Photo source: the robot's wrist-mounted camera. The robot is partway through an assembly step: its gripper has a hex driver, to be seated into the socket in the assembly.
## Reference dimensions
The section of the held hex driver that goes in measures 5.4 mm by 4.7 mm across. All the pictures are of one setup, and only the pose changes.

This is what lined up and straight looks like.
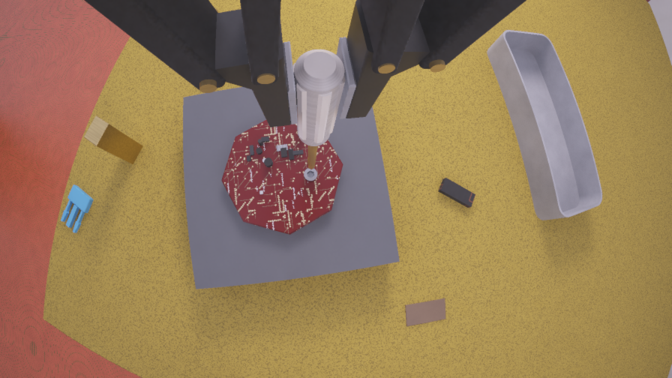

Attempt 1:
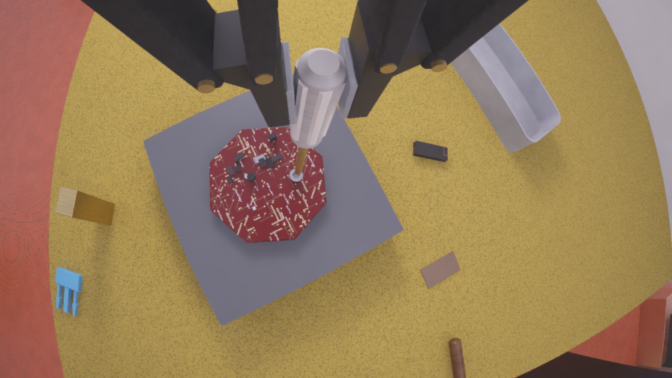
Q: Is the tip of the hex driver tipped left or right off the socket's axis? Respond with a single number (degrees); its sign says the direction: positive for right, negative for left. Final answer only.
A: 0.0
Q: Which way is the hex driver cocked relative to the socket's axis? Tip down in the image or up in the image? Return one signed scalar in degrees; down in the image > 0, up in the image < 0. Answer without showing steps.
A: 0.0
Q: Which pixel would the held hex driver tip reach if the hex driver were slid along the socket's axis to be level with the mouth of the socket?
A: (296, 180)
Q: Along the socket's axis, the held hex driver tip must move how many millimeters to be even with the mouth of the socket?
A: Unclear when looking along the axis: probably 5 to 30 mm. A side view would settle it.
